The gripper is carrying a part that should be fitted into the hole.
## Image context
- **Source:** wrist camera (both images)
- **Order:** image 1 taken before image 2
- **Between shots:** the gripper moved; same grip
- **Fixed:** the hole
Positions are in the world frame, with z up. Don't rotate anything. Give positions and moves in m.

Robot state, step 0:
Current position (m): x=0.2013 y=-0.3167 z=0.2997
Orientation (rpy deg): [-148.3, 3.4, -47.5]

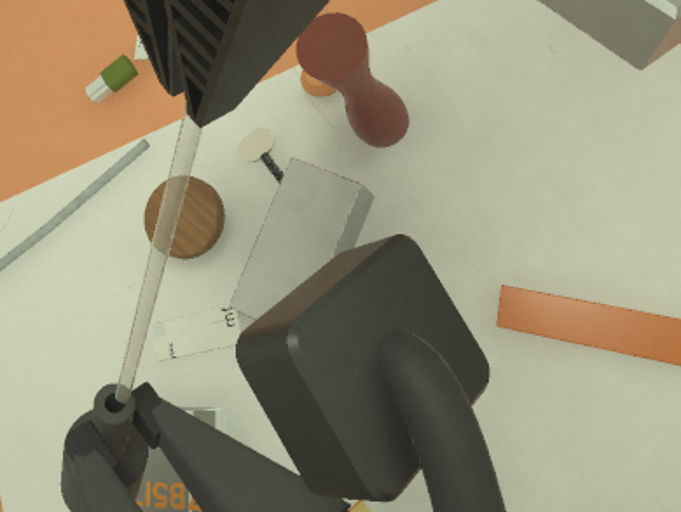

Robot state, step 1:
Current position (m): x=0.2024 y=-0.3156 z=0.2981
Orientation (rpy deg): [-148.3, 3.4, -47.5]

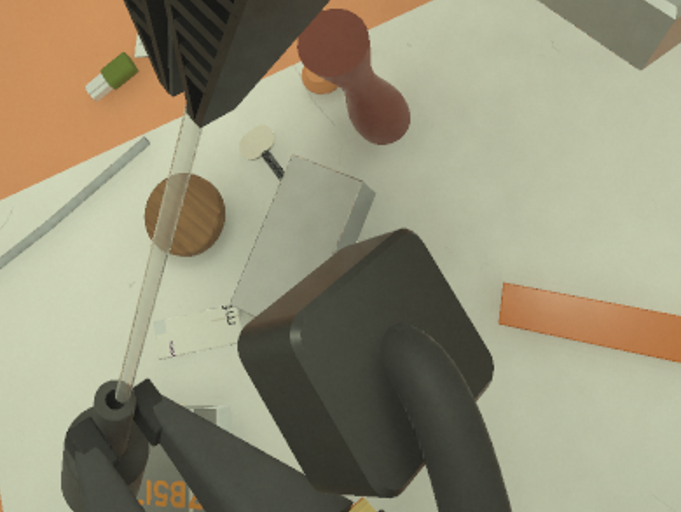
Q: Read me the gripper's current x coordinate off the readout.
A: 0.2024 m
